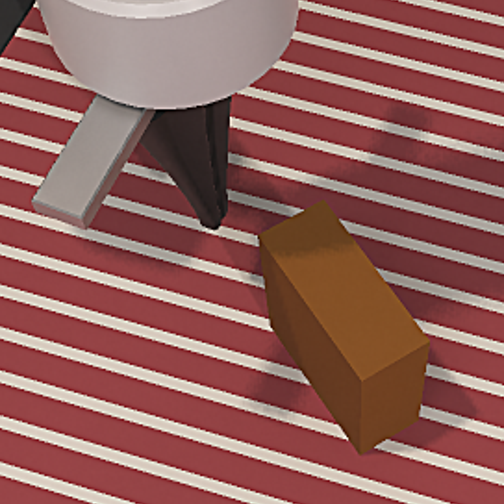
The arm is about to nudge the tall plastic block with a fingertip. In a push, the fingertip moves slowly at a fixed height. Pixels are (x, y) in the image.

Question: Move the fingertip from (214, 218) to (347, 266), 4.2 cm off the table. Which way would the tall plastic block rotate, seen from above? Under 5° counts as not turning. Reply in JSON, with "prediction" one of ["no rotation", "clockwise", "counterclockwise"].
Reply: {"prediction": "clockwise"}
